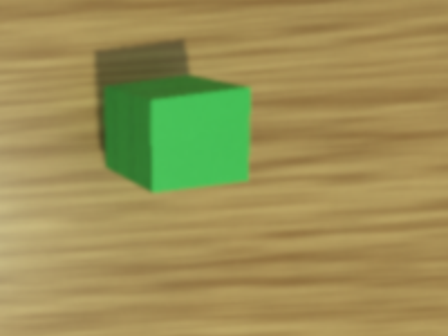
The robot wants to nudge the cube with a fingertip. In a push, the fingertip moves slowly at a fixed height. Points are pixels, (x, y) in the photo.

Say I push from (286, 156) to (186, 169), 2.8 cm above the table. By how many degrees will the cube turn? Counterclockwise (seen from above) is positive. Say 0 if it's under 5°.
-35

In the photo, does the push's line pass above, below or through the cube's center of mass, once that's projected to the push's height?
Below it

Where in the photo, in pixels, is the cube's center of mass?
(172, 130)

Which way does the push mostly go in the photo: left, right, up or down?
left
